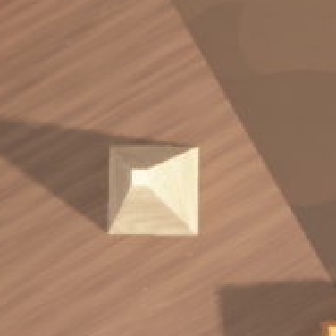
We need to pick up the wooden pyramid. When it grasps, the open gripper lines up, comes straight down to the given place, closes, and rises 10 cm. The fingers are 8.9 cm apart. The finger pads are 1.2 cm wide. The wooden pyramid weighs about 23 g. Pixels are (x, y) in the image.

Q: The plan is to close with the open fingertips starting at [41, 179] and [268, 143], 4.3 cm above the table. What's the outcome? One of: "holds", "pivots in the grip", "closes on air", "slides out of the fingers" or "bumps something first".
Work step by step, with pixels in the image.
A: Way in: clear.
The fingers overlap it by 2.6 cm from their tips.
Width at the pads: 1.7 cm
Once gripped, the pads press on it about 15° from head-on.
Weight: about 23 g
Center of mass: [149, 186], 0.5 cm horizontally from the middle of where it's gripped
The pads can hold that.
Answer: holds
